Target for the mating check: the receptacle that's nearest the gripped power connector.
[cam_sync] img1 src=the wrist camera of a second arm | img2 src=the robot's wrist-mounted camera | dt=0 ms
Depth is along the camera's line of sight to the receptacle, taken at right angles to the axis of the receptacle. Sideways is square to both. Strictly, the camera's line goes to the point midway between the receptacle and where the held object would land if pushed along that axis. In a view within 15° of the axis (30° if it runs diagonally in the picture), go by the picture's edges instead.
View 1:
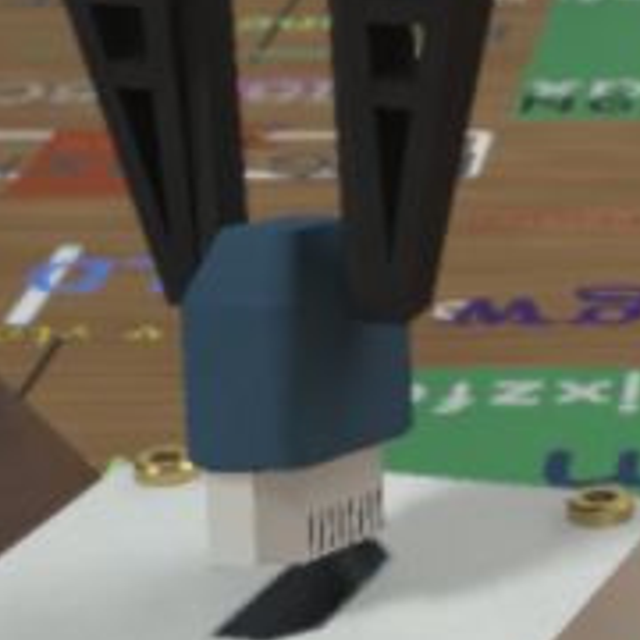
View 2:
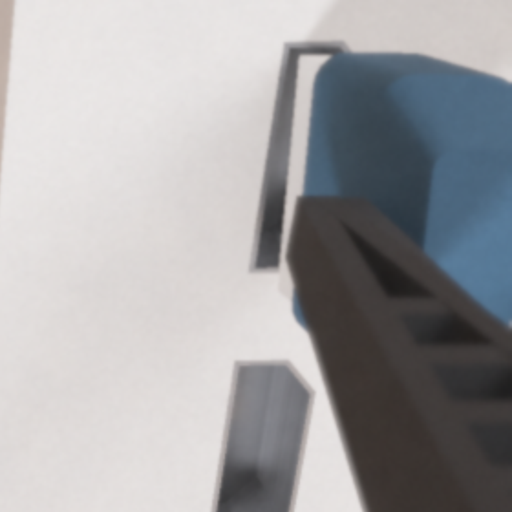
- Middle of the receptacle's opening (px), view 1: (312, 587)
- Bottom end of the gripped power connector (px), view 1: (308, 545)
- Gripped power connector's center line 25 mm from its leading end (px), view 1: (296, 263)
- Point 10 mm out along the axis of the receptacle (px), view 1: (305, 482)
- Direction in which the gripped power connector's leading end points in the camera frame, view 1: [0.01, 0.99, 0.12]
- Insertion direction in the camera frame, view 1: [-0.01, 0.94, 0.33]
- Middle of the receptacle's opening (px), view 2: (311, 160)
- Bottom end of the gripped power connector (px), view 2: (327, 175)
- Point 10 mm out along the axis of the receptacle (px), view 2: (357, 203)
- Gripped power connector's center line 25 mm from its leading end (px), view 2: (449, 242)
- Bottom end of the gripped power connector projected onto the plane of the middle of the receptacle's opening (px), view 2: (309, 159)
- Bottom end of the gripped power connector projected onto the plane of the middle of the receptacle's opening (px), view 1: (311, 586)
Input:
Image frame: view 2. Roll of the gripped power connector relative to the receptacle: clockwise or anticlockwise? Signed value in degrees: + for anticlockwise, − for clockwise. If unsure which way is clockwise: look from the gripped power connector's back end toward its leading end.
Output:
-1
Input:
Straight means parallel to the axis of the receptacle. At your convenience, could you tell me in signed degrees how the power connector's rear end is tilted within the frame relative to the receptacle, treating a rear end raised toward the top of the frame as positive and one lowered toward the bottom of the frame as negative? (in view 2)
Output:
+6°
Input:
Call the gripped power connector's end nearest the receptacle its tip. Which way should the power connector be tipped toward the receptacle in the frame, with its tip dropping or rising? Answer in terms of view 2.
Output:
rising
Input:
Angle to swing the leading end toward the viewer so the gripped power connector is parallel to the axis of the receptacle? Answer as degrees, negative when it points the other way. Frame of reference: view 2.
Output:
11
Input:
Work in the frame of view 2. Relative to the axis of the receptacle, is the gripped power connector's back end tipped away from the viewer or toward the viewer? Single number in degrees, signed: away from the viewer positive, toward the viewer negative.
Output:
-11
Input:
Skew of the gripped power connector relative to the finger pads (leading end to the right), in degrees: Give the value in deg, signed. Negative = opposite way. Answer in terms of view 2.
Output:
4
